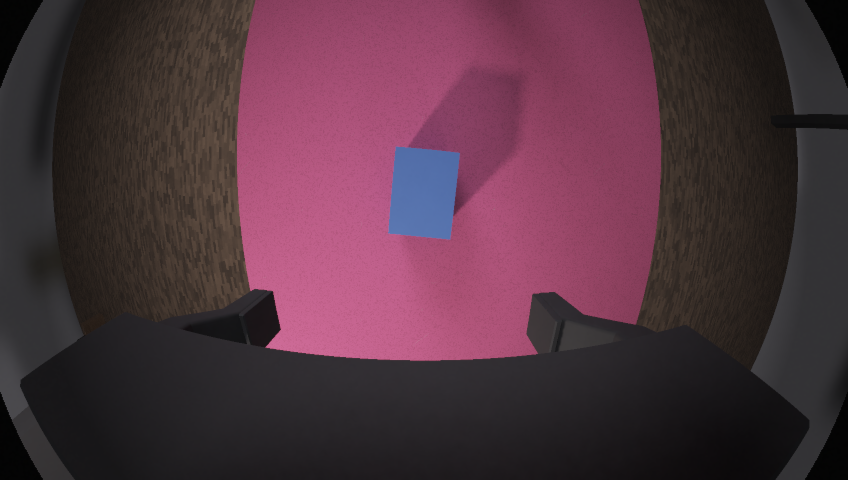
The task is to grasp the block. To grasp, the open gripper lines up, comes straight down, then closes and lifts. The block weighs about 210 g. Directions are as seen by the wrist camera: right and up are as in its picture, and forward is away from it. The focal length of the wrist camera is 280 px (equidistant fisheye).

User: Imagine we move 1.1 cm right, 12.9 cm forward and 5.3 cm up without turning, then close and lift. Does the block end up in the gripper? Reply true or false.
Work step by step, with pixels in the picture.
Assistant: Open fingertips: [366, 210] and [484, 210]
Their height above the table: 5.9 cm
Way in: clear.
The fingers overlap it by 0.9 cm from their tips.
Width at the pads: 5.0 cm
Once gripped, the pads press on it head-on.
Weight: about 210 g
Center of mass: [423, 191], 1.4 cm horizontally from the middle of where it's gripped
The pads can hold that.
Answer: true

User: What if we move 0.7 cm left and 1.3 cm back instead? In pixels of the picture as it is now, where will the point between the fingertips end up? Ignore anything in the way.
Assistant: [371, 328]

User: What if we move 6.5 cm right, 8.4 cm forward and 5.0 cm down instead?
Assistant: [503, 350]

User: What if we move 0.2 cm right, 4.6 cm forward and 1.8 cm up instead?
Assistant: [410, 258]

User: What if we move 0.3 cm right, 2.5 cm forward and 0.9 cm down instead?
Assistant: [410, 322]

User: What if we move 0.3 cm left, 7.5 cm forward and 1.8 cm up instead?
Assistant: [404, 255]

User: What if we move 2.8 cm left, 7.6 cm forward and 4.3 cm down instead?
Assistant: [367, 347]

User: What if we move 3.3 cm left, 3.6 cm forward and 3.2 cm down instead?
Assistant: [344, 354]

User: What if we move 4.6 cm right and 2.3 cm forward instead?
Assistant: [504, 301]
